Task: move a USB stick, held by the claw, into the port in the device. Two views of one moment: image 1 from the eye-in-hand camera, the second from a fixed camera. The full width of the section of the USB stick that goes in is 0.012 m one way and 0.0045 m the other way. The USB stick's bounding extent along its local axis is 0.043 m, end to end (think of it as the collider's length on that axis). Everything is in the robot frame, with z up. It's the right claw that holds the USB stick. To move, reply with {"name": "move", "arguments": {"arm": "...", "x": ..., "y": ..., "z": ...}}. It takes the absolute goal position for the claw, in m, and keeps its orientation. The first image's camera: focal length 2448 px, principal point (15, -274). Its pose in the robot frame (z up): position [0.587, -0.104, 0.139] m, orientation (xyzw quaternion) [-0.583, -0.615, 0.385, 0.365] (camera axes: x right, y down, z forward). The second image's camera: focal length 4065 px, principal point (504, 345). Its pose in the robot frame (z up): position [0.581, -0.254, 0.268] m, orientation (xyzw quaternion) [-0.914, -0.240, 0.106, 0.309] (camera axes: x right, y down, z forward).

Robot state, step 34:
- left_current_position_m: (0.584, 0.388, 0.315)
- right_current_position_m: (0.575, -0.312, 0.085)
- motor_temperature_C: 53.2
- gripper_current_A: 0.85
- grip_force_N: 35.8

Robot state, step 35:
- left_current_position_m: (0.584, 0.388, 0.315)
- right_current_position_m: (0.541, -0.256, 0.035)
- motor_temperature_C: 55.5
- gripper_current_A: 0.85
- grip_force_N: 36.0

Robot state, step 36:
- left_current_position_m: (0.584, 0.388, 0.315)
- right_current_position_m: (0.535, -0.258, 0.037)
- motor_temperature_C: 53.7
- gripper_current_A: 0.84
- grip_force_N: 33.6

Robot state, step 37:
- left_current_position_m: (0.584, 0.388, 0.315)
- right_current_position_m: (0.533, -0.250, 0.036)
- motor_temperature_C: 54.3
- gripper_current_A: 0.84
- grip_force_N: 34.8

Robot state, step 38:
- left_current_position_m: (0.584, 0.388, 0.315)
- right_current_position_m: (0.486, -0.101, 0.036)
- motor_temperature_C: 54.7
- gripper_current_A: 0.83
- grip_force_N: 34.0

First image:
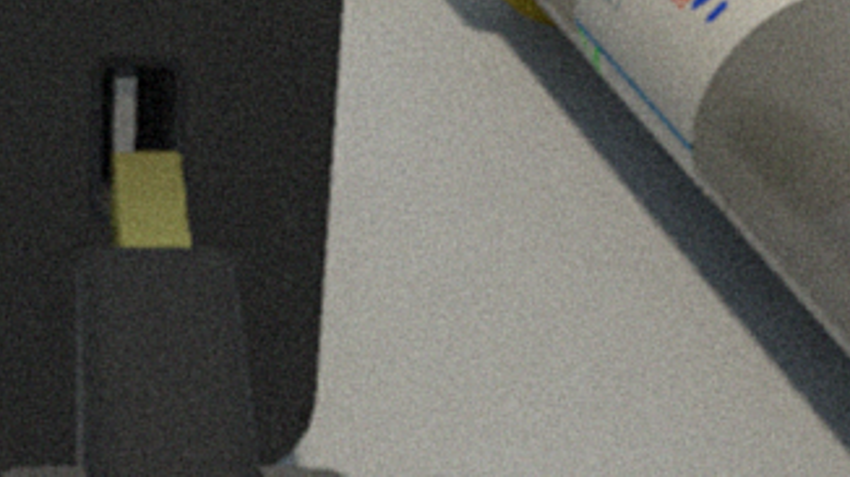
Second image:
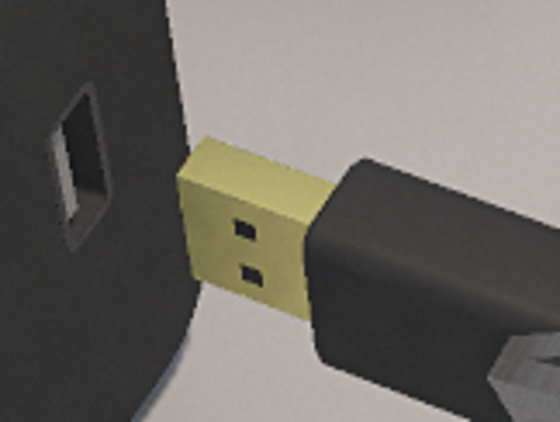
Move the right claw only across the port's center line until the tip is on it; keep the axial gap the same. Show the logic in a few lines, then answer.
Now at (0.486, -0.101, 0.036)
Move by (0.000, 0.000, -0.001)
x: 0.486 + 0.000 = 0.486
y: -0.101 + 0.000 = -0.101
z: 0.036 - 0.001 = 0.035
So: {"name": "move", "arguments": {"arm": "right", "x": 0.486, "y": -0.101, "z": 0.035}}
